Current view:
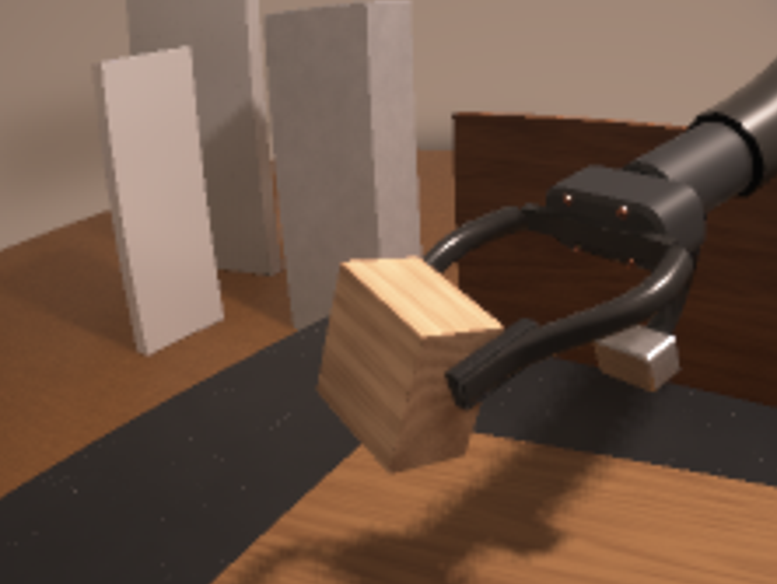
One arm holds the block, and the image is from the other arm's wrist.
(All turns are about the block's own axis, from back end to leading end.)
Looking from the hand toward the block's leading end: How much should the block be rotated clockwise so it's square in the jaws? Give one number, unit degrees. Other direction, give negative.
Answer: 15
